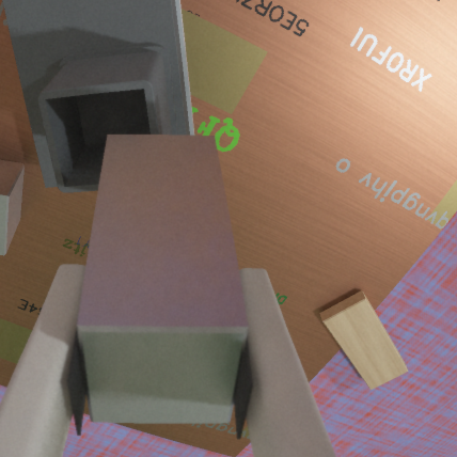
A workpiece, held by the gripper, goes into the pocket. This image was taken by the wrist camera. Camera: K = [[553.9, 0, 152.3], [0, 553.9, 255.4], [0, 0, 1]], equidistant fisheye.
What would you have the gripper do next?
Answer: Tilt the workpiece's tail end 6° to the left, pivoting on its tip. Roll it 8° anticlockwise, as seen from its tail end. Shift the workpiece 0.021 m to the left. Then guide it straight in.

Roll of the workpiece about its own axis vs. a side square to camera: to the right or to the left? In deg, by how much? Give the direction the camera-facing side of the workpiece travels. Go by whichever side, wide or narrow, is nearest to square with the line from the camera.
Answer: right, 1°

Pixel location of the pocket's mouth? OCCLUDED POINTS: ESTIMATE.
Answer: x=101, y=140

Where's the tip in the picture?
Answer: x=160, y=178

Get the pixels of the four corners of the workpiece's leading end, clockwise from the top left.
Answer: x=110, y=135, x=211, y=136, x=205, y=218, x=113, y=217

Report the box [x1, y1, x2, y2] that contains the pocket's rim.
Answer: [45, 88, 156, 186]

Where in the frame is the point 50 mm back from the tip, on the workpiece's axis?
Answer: x=161, y=291

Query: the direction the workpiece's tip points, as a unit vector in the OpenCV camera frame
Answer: [0.01, -0.63, 0.78]

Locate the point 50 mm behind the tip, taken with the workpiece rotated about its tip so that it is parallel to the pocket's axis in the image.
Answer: x=140, y=280

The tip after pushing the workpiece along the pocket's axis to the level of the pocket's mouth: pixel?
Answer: x=164, y=160

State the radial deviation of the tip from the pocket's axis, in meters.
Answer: 0.021 m
